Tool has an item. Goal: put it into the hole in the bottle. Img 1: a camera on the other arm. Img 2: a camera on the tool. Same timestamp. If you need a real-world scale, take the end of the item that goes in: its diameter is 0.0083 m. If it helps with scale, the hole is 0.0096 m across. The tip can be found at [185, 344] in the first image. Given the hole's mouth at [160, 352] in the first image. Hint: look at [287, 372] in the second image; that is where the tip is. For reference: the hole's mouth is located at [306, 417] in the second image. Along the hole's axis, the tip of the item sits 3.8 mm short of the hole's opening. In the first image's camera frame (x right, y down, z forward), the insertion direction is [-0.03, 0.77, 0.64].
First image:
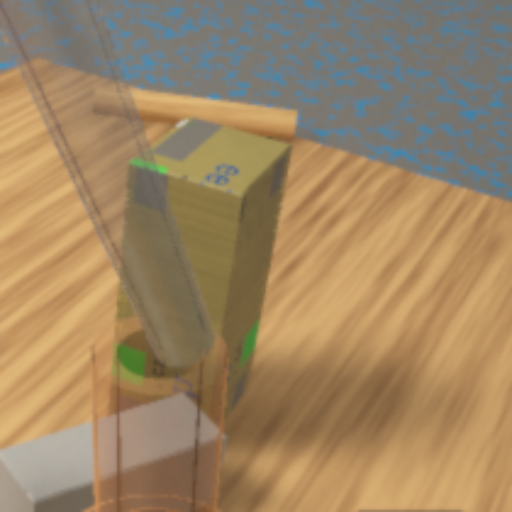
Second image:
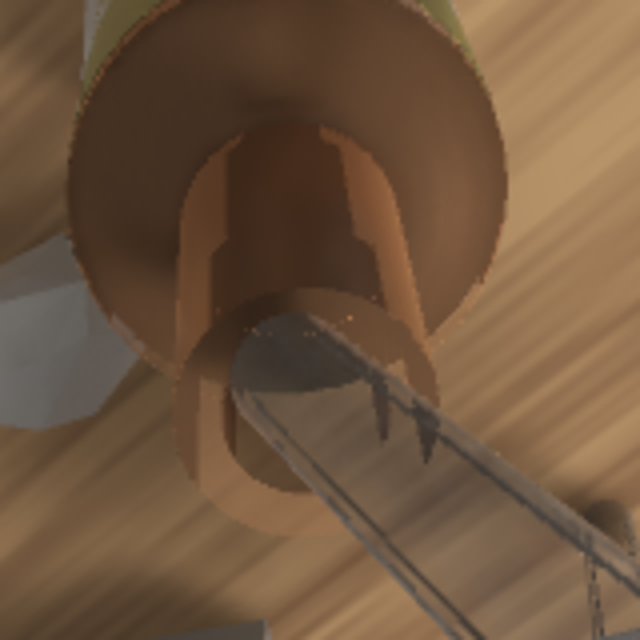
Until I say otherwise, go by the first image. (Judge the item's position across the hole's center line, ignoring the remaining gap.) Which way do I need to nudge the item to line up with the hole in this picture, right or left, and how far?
Left, 2.7 mm

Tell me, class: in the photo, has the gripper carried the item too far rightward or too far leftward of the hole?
It has carried it too far rightward.

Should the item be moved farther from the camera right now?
Yes

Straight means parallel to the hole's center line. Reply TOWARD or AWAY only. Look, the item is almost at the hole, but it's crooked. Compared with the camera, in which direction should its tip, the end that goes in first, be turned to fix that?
TOWARD

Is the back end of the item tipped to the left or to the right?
left

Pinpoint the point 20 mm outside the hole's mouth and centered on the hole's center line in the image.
[164, 186]

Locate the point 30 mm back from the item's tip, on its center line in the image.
[84, 99]

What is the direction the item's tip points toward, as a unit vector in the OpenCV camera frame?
[0.29, 0.64, 0.71]

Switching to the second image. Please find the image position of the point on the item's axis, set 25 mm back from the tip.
[502, 567]

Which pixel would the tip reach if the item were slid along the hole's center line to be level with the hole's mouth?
[285, 345]

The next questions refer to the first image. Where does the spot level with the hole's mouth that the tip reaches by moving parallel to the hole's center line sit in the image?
[183, 372]

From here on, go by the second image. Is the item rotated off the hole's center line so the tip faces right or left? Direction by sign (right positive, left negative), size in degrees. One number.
-20.5
